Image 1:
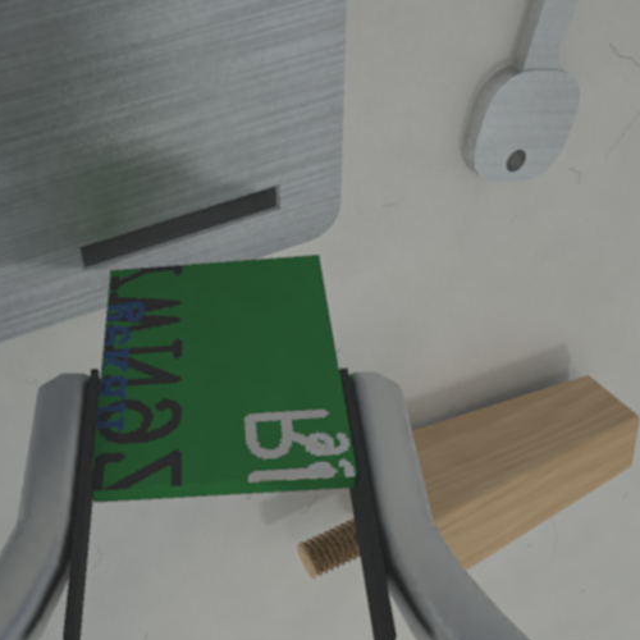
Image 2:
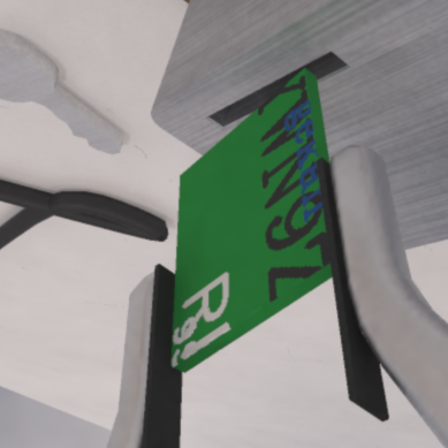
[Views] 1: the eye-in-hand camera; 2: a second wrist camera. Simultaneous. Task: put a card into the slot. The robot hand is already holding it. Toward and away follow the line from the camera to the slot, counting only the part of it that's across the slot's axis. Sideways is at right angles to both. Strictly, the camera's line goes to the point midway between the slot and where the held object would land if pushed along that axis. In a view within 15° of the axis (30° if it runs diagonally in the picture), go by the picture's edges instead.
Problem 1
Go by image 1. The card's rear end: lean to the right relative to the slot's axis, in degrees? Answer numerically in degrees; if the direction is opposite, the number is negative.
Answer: -20.0
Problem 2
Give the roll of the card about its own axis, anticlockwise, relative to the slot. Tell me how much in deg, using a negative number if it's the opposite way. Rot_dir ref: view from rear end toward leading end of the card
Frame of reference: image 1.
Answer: -0.2
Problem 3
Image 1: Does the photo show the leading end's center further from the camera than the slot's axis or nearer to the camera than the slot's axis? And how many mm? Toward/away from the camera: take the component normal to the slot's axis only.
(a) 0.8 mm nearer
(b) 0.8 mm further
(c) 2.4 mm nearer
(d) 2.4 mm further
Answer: d
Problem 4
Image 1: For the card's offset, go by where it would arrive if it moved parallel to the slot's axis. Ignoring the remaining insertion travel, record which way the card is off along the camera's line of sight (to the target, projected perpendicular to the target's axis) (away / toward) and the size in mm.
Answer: Away, 2.4 mm
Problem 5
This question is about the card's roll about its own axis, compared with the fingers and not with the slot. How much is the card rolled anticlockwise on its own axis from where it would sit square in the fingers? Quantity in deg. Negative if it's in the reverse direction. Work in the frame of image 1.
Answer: 5.1
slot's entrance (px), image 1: (182, 227)
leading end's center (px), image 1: (214, 268)
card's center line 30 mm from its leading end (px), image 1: (222, 472)
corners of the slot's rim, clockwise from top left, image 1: (81, 248), (277, 187), (277, 208), (85, 269)
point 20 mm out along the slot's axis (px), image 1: (253, 327)
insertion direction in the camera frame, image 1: [-0.37, -0.63, 0.69]
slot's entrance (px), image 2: (271, 94)
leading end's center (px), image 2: (244, 127)
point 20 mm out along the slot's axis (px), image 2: (238, 220)
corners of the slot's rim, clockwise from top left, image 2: (207, 118), (330, 53), (347, 66), (222, 128)
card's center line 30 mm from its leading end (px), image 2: (251, 306)
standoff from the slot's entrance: 6.5 mm
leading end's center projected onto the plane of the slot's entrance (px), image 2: (255, 89)
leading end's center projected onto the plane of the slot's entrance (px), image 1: (193, 238)
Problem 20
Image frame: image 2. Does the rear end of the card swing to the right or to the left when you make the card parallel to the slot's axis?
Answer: left
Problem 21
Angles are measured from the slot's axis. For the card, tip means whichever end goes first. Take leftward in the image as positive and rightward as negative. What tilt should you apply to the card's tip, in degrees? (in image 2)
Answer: -11.4°
